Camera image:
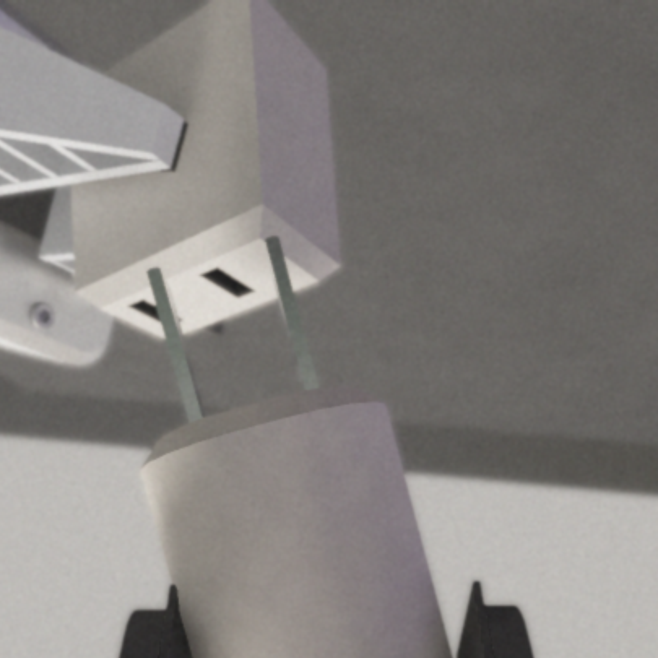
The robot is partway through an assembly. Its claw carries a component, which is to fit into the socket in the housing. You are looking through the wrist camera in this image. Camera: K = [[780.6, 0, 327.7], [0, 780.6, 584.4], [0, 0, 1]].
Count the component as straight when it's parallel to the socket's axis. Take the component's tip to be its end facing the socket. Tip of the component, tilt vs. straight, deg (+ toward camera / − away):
8°
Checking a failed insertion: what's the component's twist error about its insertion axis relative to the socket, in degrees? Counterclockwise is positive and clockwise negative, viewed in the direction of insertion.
-32°
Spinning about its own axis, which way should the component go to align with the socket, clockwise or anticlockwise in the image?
It should go anticlockwise.
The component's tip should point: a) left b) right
b
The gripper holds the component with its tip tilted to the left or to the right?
The tip is tilted to the left.
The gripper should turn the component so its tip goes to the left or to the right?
So the tip goes to the right.
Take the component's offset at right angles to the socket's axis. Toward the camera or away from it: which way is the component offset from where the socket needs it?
Toward
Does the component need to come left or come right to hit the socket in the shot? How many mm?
Left, 3.1 mm
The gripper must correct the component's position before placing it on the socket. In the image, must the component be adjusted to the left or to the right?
To the left
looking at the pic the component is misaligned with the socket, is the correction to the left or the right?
to the left
